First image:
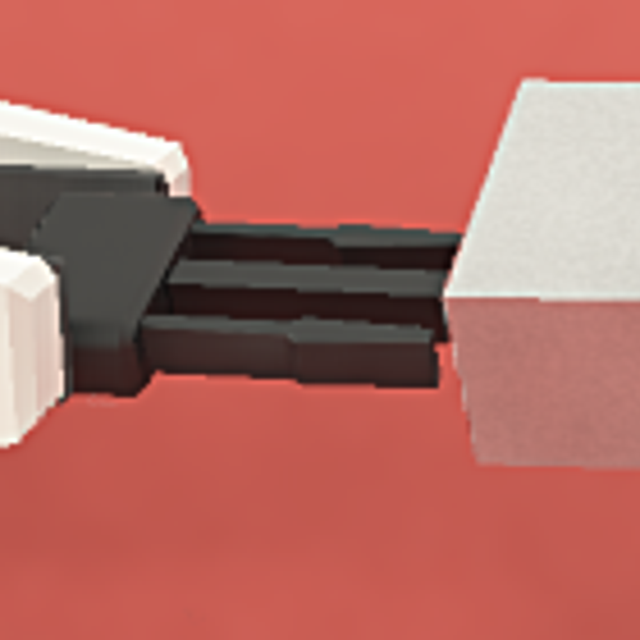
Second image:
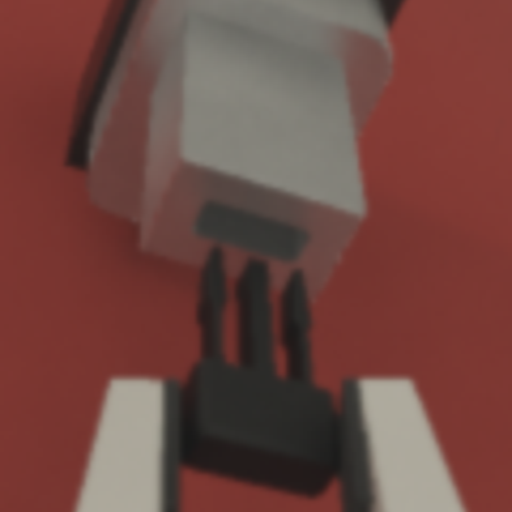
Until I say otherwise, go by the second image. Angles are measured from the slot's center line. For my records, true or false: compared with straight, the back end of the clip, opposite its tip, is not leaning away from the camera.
True
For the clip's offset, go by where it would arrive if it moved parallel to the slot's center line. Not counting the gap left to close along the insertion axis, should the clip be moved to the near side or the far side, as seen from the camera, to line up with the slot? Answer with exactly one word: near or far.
near
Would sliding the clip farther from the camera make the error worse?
Yes
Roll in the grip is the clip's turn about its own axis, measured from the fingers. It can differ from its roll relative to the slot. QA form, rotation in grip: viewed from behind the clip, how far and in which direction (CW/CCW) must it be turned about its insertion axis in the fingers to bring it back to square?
19.7° CCW
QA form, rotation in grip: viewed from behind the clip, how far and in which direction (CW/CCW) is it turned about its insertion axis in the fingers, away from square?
19.7° CW
